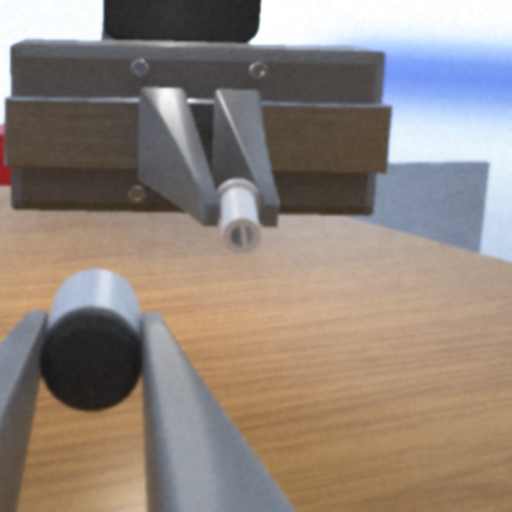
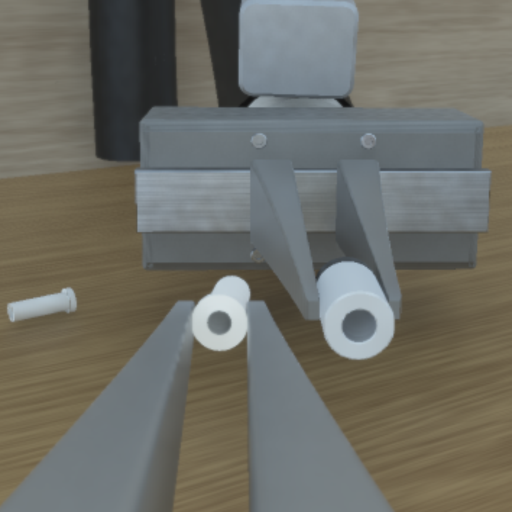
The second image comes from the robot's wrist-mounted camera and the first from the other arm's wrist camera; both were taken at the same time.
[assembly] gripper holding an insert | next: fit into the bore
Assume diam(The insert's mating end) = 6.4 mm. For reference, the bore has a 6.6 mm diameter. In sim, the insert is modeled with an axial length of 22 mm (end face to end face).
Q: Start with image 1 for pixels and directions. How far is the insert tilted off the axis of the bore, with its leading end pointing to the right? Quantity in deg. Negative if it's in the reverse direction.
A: -4.5
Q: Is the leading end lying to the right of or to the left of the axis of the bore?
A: right
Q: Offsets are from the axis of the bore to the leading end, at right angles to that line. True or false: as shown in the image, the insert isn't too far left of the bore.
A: True
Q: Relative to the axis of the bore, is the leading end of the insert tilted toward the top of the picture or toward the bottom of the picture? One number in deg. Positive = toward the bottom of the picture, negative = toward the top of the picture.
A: 5.8
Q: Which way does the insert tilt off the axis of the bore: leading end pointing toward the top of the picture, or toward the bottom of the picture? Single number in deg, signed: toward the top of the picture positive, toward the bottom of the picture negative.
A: -5.8
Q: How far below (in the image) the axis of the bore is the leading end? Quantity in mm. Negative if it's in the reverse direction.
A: -9.5
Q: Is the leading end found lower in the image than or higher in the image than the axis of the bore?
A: higher
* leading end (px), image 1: (241, 236)
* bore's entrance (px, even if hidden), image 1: (95, 310)
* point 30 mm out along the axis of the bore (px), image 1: (100, 265)
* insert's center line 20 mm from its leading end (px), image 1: (237, 203)
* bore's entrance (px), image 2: (359, 326)
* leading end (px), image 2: (231, 293)
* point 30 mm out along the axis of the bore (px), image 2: (383, 390)
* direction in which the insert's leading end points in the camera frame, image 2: [0.03, -0.10, 0.99]
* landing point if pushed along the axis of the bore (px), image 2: (232, 275)
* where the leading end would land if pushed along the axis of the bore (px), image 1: (250, 251)
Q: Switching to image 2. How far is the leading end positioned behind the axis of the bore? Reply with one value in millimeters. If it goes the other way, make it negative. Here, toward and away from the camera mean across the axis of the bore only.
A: -14.4
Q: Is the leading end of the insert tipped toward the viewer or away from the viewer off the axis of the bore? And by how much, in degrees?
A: away, 6.7°
